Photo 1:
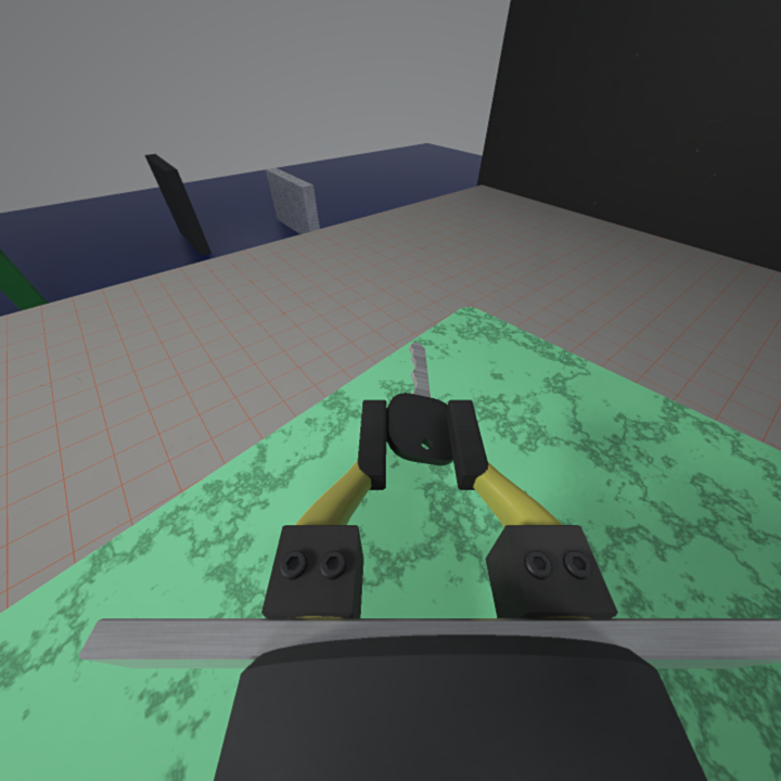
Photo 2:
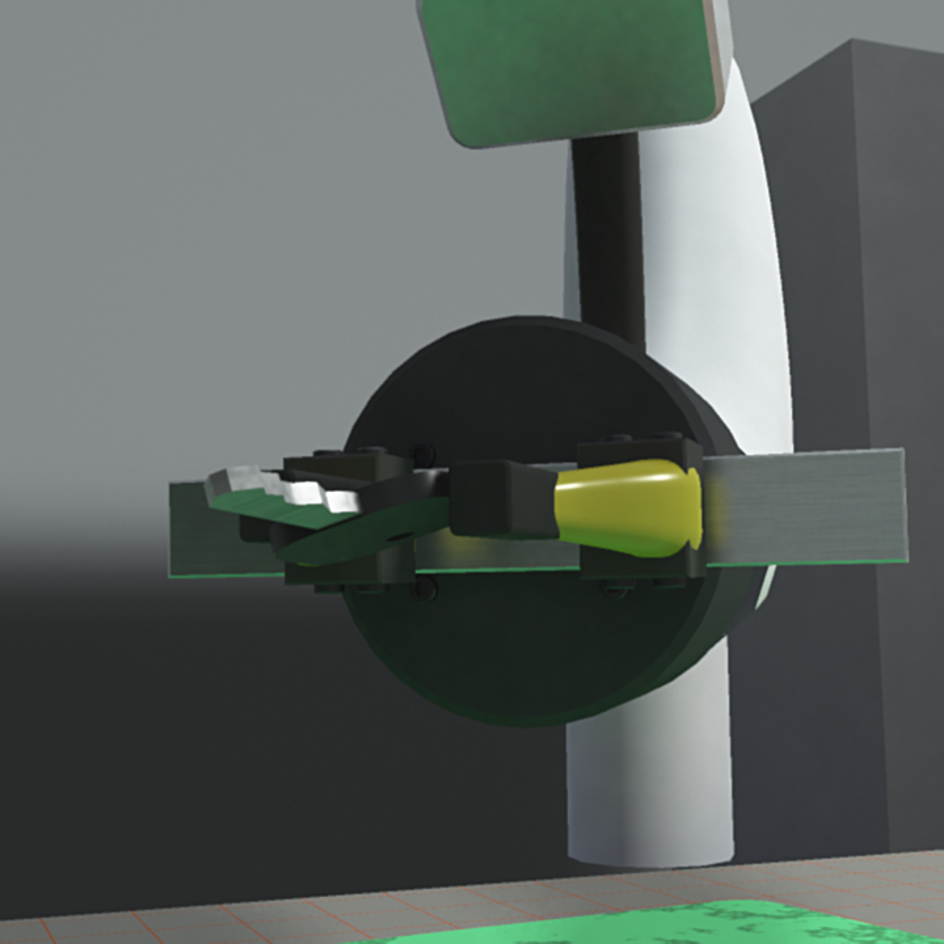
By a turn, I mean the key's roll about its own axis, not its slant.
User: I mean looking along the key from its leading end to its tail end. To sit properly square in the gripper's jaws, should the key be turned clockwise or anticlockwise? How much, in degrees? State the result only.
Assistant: 17° clockwise
